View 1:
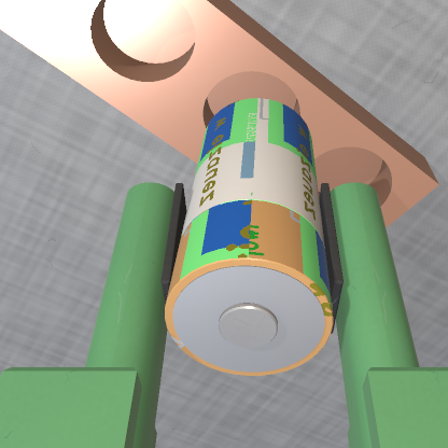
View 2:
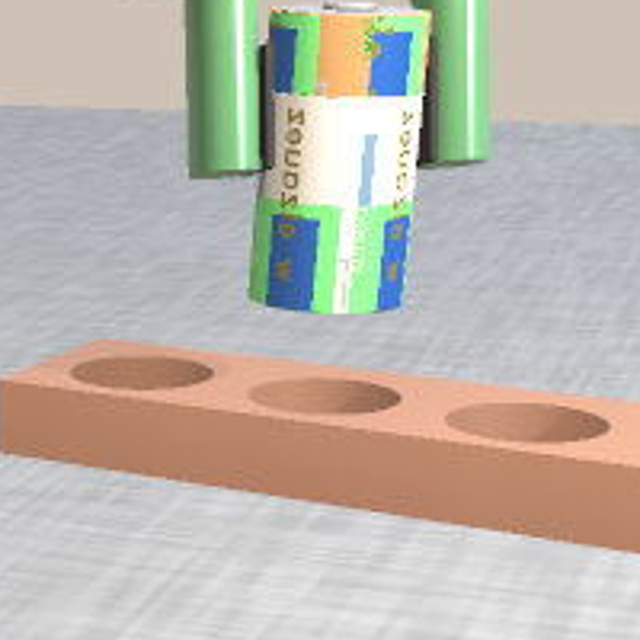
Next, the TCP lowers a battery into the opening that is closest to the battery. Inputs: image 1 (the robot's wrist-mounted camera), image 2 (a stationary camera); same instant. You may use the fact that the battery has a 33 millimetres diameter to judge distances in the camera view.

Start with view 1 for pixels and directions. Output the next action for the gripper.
Shift the battery 2 mm to the left and 2 mm away from the viewer. Then slide it straight in.
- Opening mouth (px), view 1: (251, 115)
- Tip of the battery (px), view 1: (257, 145)
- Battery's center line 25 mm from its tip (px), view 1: (254, 199)
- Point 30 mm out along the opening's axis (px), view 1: (250, 167)
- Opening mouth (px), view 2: (324, 396)
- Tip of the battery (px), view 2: (324, 300)
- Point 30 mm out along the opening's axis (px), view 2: (332, 261)
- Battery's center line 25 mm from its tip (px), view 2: (334, 184)
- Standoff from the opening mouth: 22 mm
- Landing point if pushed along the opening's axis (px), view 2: (318, 398)
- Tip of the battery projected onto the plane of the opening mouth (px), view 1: (257, 109)
